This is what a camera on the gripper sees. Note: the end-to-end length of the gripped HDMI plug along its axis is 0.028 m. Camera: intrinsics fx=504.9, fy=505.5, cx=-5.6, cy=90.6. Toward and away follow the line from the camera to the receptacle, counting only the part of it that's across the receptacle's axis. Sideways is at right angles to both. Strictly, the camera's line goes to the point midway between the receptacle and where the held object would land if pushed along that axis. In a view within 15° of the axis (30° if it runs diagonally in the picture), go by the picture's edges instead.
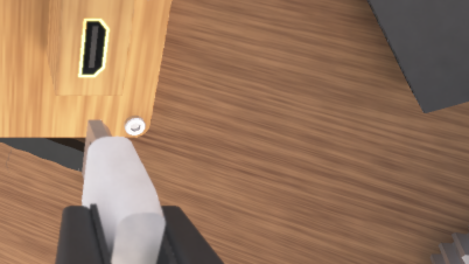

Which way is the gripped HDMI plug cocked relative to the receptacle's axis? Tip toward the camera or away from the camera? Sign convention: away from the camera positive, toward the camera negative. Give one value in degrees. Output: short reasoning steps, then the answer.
Tip at (95, 146)
20 mm back along its center line: (121, 213)
If it were straight, that would be at (114, 211)
The difference has a component of 4.6 px away from the camera
At about 4.27 px/mm, that's 4.6 / 4.27 = 1.1 mm
Its tail end leans asin(1.1 / 20) = 3° that way, so its tip points toward the camera
Answer: -3

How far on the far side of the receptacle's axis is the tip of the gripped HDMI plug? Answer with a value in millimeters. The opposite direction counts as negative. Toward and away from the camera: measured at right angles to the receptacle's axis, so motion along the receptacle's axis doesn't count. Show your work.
Tip at (95, 146), receptacle at (94, 48)
Gap along the axis ≈ 26.7 mm
Pushed straight in, it lands at (77, 87)
Its miss has a component of 30.6 px away from the camera
Scale that way ≈ 3.5 px/mm
Offset = 30.6 / 3.5 = 8.7 mm
Answer: 8.7

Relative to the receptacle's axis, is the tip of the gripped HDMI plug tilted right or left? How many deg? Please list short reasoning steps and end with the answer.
Tip at (95, 146)
20 mm back along its center line: (121, 213)
If it were straight, that would be at (114, 211)
The difference has a component of 5.8 px right
At about 5.7 px/mm, that's 5.8 / 5.7 = 1.0 mm
Its tail end leans asin(1.0 / 20) = 3° that way, so its tip points left
Answer: left, 3°

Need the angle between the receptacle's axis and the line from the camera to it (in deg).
26°

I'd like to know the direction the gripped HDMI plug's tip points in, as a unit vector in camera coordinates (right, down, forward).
[-0.07, -0.50, 0.86]
